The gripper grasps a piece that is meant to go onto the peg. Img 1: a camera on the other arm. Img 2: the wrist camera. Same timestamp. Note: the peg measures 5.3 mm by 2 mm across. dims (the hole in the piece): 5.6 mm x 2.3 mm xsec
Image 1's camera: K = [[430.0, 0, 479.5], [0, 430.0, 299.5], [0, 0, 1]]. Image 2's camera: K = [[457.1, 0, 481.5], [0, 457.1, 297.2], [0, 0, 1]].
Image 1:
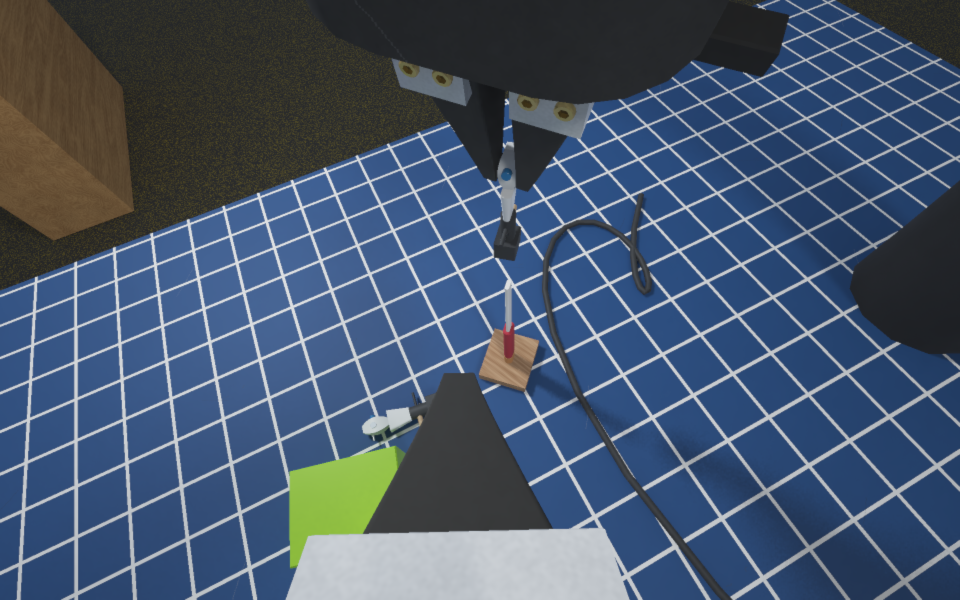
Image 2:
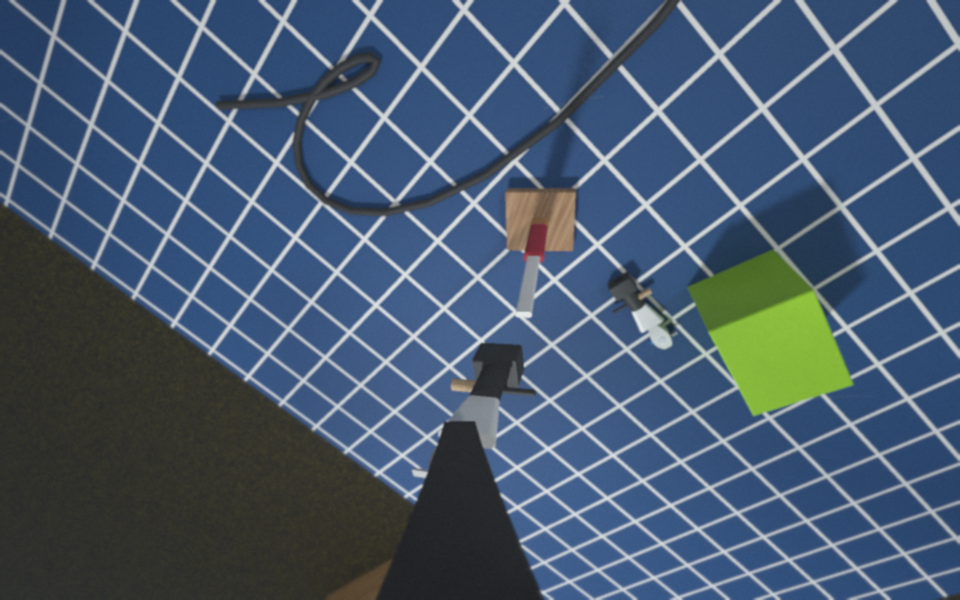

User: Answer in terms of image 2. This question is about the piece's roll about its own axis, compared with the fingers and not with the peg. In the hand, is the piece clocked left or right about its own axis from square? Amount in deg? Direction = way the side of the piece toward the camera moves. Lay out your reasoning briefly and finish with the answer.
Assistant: Across its leading end, its midline runs from x=482, y=354 to x=523, y=357
Square in the fingers, that would run from x=482, y=352 to x=523, y=359
So it's rolled about 7° left
Answer: Left, 7°

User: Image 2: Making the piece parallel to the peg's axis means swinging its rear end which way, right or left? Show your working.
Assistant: Leading end at x=502, y=356
20 mm back along its center line: x=483, y=401
If it were straight, that would be at x=492, y=402
The difference has a component of 9.5 px left
At about 3.95 px/mm, that's 9.5 / 3.95 = 2.4 mm
Its rear end leans asin(2.4 / 20) = 7° that way, so its leading end points right
Answer: Right

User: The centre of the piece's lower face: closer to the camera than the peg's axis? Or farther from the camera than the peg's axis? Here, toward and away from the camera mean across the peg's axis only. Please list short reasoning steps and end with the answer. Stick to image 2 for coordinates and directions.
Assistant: Image 2: leading end at x=502, y=356, peg at x=523, y=314
Image 1: leading end at x=507, y=249, peg at x=507, y=284
Let g be the gap along the axis, d the offset away from image 2's camera, and s the offset to the right in image 2
s ≈ -3.8 mm
In image 2 it looks 12.9 mm out along the axis: 0.51 g + 0.86 d + 0.02 s = 12.9
In image 1 it looks -0.1 mm across the axis (right is positive): -0.88 d - 0.47 s = -0.1
Solving: g = 21.8 mm, d = 2.1 mm
Answer: Farther

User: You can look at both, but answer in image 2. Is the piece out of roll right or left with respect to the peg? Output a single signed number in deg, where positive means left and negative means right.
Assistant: +4

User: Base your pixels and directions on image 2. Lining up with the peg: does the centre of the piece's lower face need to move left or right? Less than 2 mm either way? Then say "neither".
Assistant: Right

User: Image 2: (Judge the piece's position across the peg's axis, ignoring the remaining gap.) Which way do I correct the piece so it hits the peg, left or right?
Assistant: right

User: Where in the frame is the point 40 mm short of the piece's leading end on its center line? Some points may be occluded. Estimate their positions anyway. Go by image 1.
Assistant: x=509, y=170

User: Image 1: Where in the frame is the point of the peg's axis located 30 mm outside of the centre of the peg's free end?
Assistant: x=507, y=245

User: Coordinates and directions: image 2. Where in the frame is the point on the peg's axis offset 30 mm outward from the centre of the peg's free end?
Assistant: x=513, y=370

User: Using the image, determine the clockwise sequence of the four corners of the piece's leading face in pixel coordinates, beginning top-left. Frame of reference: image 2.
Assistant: x=480, y=341, x=522, y=344, x=524, y=370, x=484, y=367

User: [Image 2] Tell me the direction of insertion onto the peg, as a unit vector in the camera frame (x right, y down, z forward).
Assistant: [0.17, -0.47, 0.86]

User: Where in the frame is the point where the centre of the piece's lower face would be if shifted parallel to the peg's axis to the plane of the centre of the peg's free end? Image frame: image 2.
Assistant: x=511, y=317

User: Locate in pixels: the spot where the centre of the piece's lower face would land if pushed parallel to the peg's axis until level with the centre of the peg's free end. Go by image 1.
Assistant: x=507, y=276
